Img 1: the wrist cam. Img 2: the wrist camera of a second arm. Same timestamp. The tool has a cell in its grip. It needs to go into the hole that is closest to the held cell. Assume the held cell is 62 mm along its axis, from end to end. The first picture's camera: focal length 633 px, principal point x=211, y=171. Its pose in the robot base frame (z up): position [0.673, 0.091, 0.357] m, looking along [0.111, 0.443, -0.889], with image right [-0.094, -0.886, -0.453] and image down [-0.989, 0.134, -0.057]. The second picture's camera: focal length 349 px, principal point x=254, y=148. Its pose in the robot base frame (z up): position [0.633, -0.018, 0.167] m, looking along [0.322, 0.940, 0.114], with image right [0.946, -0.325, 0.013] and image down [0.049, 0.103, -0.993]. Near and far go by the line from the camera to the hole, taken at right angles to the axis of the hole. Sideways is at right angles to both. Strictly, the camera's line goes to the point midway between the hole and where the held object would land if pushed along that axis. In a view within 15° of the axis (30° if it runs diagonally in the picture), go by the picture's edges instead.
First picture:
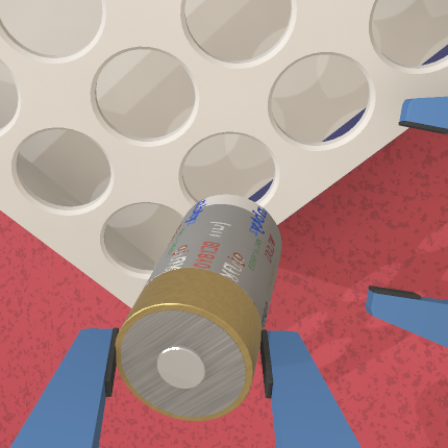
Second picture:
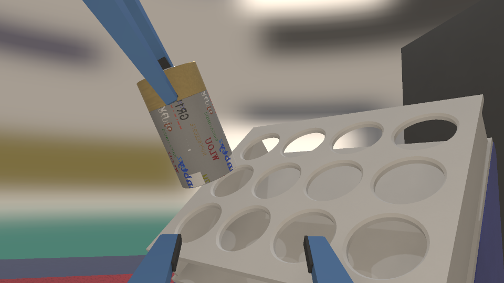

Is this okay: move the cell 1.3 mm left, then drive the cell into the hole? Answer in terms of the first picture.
No. That move goes the wrong way. Tilt the cell's back end 12° right and 9° away from the camera, pivoting on its tip. Move the cell 1.3 mm right. Then guide it straight in.
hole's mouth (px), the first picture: x=229, y=177
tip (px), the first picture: x=230, y=241
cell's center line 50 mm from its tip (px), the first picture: x=193, y=336
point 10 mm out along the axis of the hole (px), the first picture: x=230, y=191
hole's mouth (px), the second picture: x=242, y=227
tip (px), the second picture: x=209, y=175
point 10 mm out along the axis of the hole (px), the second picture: x=235, y=215
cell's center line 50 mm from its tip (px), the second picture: x=174, y=91
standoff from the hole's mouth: 40.6 mm
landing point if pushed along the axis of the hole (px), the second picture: x=243, y=225
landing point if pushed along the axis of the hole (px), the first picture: x=225, y=176
